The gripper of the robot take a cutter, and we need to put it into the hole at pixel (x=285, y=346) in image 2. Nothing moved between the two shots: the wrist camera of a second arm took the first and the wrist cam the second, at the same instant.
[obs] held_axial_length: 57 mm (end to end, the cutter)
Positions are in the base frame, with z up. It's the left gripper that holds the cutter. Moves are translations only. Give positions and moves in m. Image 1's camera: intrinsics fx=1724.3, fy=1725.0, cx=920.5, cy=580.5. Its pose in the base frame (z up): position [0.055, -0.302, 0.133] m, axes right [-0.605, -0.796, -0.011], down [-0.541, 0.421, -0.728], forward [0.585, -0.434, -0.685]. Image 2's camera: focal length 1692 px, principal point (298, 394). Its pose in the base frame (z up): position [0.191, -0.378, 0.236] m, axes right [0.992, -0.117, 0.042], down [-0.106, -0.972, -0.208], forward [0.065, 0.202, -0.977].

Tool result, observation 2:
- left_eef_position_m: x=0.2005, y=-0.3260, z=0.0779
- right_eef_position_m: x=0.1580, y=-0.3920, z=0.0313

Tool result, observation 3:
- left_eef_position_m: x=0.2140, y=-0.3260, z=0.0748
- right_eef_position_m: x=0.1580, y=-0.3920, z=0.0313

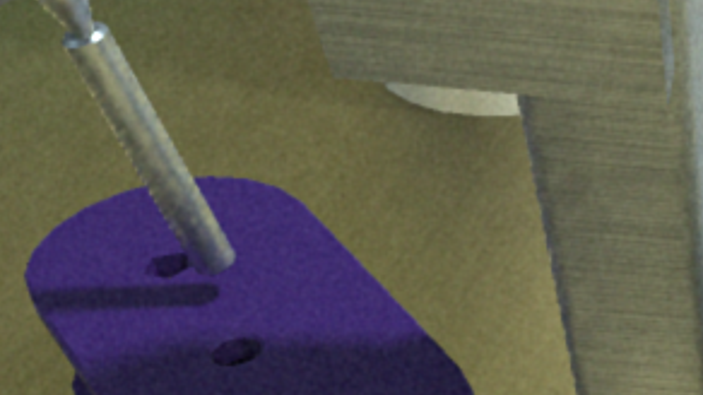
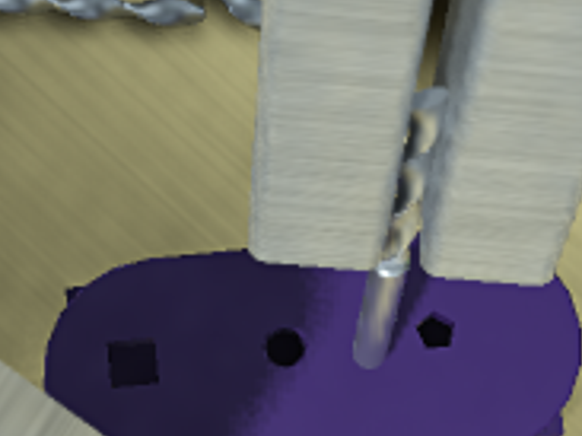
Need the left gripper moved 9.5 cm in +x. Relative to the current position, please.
x=0.0950, y=0.0000, z=0.0000
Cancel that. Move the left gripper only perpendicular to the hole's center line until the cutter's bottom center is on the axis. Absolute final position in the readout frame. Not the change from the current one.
x=0.2044, y=-0.3232, z=0.0748
